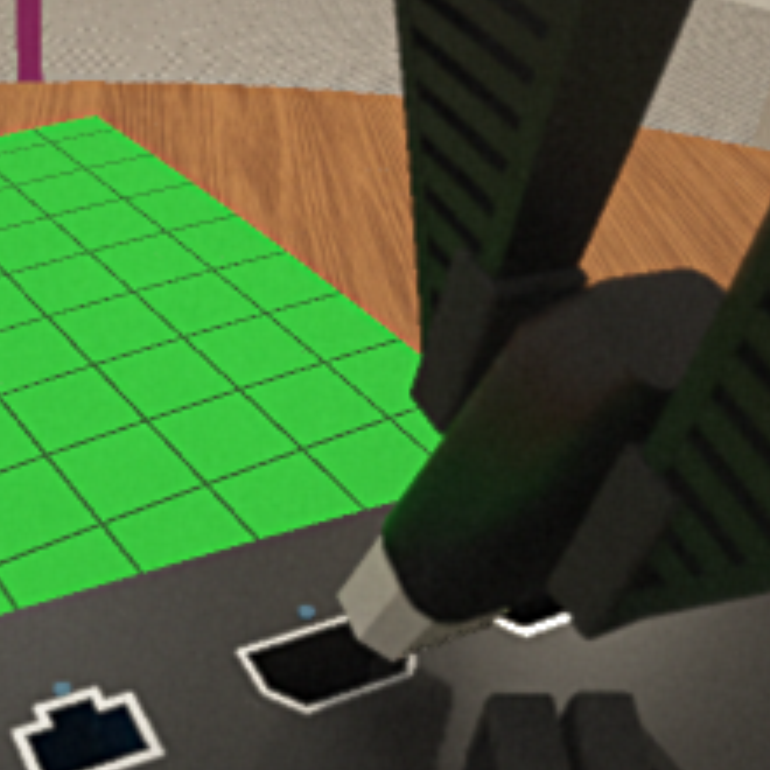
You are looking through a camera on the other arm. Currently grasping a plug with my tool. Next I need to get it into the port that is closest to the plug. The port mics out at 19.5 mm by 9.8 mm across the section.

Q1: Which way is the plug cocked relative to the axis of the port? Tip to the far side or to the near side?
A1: Far side

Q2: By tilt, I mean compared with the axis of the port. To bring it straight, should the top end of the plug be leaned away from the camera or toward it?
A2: Lean it 16 degrees away from the camera.

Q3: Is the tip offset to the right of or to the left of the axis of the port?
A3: Right

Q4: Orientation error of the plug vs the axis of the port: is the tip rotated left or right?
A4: Left

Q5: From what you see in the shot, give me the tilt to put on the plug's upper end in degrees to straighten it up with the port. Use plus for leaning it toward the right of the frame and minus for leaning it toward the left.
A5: -13°

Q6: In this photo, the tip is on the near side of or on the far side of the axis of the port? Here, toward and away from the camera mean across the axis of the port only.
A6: Far side

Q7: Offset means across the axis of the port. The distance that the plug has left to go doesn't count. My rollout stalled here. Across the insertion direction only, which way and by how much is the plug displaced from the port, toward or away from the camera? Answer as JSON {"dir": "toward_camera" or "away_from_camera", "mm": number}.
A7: {"dir": "away_from_camera", "mm": 4.1}
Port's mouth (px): (337, 659)
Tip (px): (424, 609)
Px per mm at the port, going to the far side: 6.4
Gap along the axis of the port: 7.6 mm
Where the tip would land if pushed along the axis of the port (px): (411, 652)
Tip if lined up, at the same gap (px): (347, 615)
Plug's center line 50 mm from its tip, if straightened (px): (530, 215)
